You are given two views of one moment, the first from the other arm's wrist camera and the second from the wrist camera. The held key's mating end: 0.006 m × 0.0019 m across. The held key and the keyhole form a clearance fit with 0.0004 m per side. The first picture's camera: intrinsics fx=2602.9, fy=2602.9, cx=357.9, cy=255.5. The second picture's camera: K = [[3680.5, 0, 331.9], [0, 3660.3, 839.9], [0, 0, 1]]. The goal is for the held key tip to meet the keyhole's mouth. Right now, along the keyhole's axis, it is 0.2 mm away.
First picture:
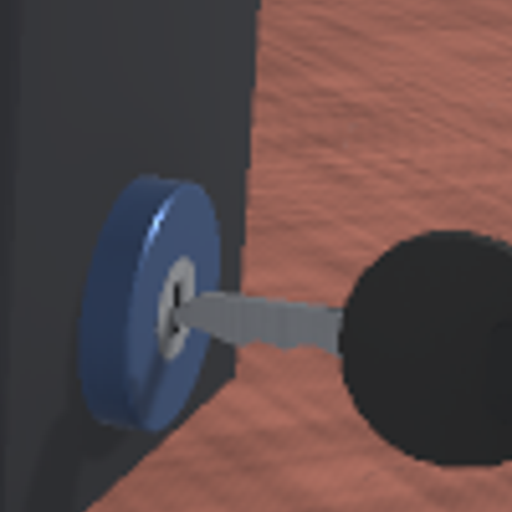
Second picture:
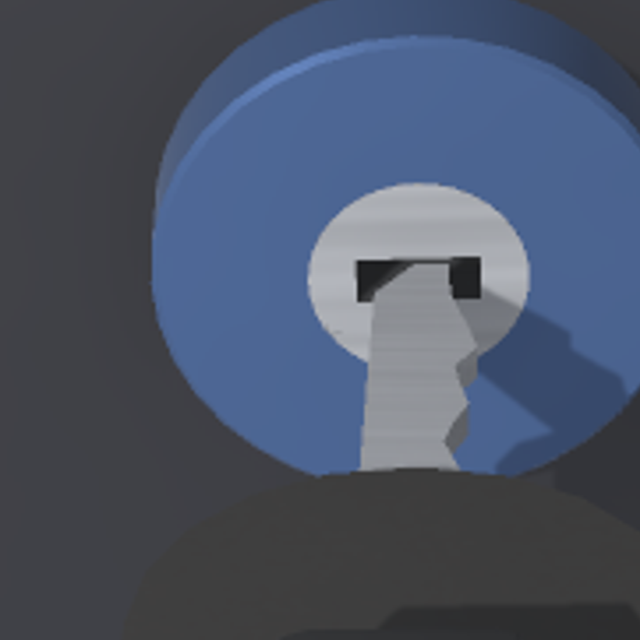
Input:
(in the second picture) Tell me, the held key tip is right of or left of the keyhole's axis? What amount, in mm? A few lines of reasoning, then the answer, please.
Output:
Tip at x=432, y=278, keyhole at x=418, y=279
Gap along the axis ≈ 0.2 mm
Pushed straight in, it lands at x=432, y=277
Its miss has a component of 13.6 px right
Scale that way ≈ 18.43 px/mm
Offset = 13.6 / 18.43 = 0.7 mm
Answer: Right, 0.7 mm

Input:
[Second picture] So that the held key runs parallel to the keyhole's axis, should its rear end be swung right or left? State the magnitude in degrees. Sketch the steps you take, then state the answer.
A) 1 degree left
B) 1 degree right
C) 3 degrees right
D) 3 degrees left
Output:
Tip at x=432, y=278
20 mm back along its center line: x=419, y=493
If it were straight, that would be at x=438, y=492
The difference has a component of 18.9 px left
At about 19.95 px/mm, that's 18.9 / 19.95 = 0.9 mm
Its rear end leans asin(0.9 / 20) = 3° that way, so its tip points right
Answer: C

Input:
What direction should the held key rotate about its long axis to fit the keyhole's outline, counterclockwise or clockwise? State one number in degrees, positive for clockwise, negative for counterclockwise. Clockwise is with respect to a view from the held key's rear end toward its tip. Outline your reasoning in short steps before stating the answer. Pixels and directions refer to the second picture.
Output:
Across its tip, its midline runs from x=415, y=278 to x=448, y=279
Matched to the keyhole, that would run from x=415, y=278 to x=448, y=278
So it's rolled about 1° clockwise
Answer: -1

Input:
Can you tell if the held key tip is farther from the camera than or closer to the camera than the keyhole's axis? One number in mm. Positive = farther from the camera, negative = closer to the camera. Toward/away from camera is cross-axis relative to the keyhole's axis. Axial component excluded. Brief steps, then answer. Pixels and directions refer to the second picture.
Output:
The second picture: tip at x=432, y=278, keyhole at x=418, y=279
The first picture: tip at x=178, y=314, keyhole at x=176, y=308
Let g be the gap along the axis, d the offset away from the second picture's camera, and s the offset to the right in the second picture
s ≈ 0.7 mm
In the second picture it looks 0.0 mm out along the axis: 0.53 g + 0.85 d = 0.0
In the first picture it looks 0.3 mm out along the axis: 0.95 g - 0.31 d + 0.11 s = 0.3
Solving: g = 0.2 mm, d = -0.1 mm
Answer: -0.1

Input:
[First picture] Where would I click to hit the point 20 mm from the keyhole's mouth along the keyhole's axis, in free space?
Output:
x=341, y=337

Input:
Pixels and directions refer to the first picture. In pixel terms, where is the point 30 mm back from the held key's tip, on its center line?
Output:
x=428, y=346

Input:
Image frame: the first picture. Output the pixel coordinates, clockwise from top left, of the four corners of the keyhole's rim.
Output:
x=173, y=284, x=182, y=277, x=179, y=332, x=170, y=339

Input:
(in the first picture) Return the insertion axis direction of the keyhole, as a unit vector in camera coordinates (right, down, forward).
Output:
[-0.95, -0.16, 0.26]

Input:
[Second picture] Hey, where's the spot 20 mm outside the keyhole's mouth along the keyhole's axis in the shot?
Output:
x=423, y=493

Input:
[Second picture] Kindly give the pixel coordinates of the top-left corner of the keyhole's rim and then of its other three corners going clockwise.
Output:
x=355, y=259, x=480, y=256, x=481, y=298, x=357, y=302

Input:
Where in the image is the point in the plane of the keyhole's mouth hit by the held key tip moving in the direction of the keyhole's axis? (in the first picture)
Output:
x=176, y=314
